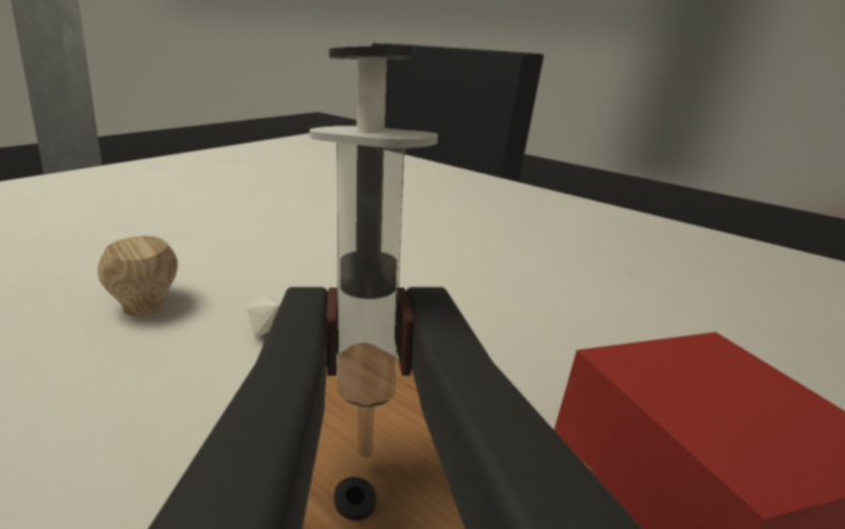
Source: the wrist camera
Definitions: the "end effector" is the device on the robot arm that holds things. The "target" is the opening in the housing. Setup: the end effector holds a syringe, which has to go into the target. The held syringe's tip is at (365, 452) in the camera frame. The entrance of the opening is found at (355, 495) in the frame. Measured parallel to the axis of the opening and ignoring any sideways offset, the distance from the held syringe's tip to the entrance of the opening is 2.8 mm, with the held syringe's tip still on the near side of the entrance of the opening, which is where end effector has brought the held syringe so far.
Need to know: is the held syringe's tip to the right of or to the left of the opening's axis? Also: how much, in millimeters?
Right, 1.4 mm
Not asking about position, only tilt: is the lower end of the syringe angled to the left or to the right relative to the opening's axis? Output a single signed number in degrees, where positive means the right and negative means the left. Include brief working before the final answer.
Lower end at (365, 452)
50 mm back along its center line: (368, 255)
If it were straight, that would be at (382, 265)
The difference has a component of 15.0 px to the left
At about 4.92 px/mm, that's 15.0 / 4.92 = 3.0 mm
Its back end leans asin(3.0 / 50) = 3° that way, so its lower end points to the right
So: 3
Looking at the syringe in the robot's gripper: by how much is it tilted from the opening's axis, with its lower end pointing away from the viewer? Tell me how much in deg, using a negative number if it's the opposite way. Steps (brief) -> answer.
If it were straight, the syringe would be seen about 42° from end-on
It's seen about 47° from end-on
Its back end leans 47 - 42 = 5° away from the viewer, so its lower end points toward the viewer
So: -5
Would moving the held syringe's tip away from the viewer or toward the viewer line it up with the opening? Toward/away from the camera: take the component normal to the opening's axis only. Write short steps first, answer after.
Lower end at (365, 452), opening at (355, 495)
Gap along the axis ≈ 2.8 mm
Pushed straight in, it lands at (364, 461)
Its miss has a component of 35.1 px away from the viewer
Scale that way ≈ 3.78 px/mm
Offset = 35.1 / 3.78 = 9.3 mm
So: Toward
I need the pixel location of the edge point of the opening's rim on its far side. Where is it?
(356, 486)
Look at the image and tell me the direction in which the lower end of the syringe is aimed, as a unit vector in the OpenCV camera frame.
[0.00, 0.96, 0.28]
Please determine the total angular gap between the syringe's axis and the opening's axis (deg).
6°
